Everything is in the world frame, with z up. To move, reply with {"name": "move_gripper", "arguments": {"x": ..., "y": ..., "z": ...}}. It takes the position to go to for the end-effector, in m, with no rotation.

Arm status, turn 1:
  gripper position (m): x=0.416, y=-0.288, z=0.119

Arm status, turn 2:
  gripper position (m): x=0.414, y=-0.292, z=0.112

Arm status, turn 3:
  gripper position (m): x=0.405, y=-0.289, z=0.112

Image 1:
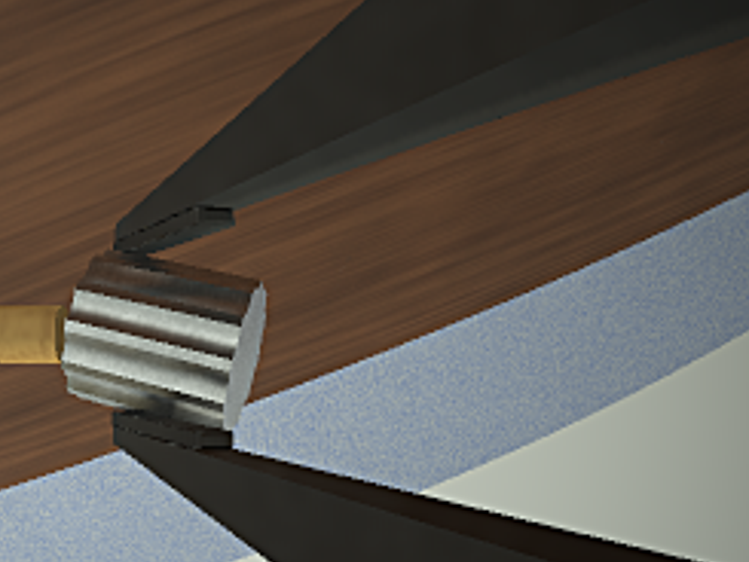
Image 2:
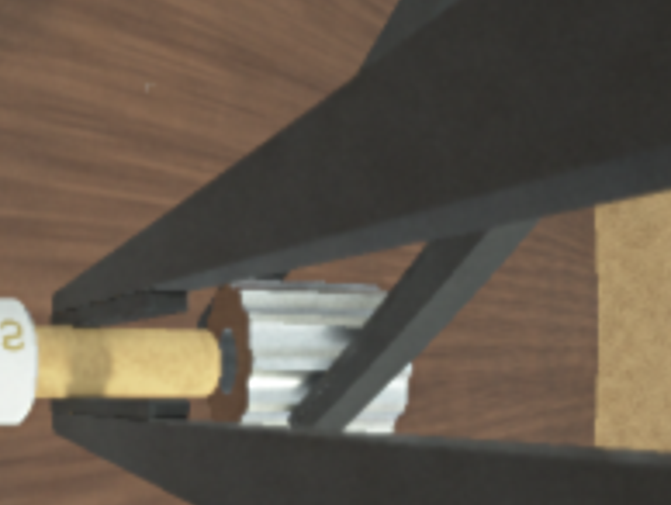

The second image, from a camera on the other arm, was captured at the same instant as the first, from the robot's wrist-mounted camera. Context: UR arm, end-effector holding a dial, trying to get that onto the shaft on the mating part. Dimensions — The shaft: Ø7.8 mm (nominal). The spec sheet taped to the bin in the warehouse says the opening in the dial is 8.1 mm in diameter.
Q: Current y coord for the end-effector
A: -0.289
